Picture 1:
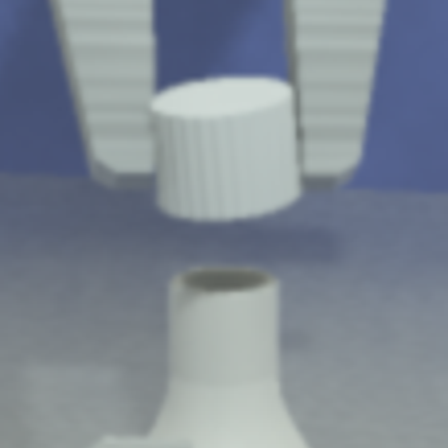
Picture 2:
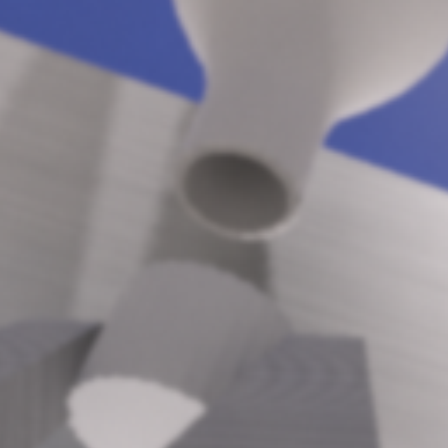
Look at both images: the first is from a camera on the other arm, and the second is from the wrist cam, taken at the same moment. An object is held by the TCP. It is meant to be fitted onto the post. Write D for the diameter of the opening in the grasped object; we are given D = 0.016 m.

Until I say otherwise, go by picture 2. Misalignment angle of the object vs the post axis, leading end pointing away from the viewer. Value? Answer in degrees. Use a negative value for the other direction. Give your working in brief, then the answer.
Leading end at (210, 322)
10 mm back along its center line: (175, 399)
If it were straight, that would be at (183, 396)
The difference has a component of 6.3 px away from the viewer
At about 5.88 px/mm, that's 6.3 / 5.88 = 1.1 mm
Its tail end leans asin(1.1 / 10) = 6° that way, so its leading end points toward the viewer
Answer: -6
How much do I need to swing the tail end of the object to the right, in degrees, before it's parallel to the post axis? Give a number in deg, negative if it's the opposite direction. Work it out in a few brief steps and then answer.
Leading end at (210, 322)
10 mm back along its center line: (175, 399)
If it were straight, that would be at (183, 396)
The difference has a component of 6.4 px to the left
At about 9.57 px/mm, that's 6.4 / 9.57 = 0.7 mm
Its tail end leans asin(0.7 / 10) = 4° that way, so its leading end points to the right
Answer: +4
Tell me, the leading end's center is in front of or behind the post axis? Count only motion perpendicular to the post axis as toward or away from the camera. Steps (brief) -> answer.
Picture 2: leading end at (210, 322), post at (235, 193)
Picture 1: leading end at (230, 196), post at (224, 279)
Let g be the gap along the axis, d the offset away from picture 2's camera, and s the offset to the right in picture 2
s ≈ 2.4 mm
In picture 2 it looks 13.9 mm out along the axis: 0.74 g + 0.67 d - 0.01 s = 13.9
In picture 1 it looks 11.6 mm out along the axis: 0.96 g - 0.26 d - 0.07 s = 11.6
Solving: g = 13.8 mm, d = 5.6 mm
Answer: behind
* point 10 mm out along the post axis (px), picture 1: (224, 212)
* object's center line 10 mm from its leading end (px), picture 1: (223, 128)
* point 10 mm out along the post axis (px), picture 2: (210, 257)
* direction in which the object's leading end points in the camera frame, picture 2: [0.26, -0.60, 0.76]
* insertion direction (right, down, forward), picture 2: [0.16, -0.54, 0.82]
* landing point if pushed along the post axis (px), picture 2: (243, 230)
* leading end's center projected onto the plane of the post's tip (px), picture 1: (230, 291)
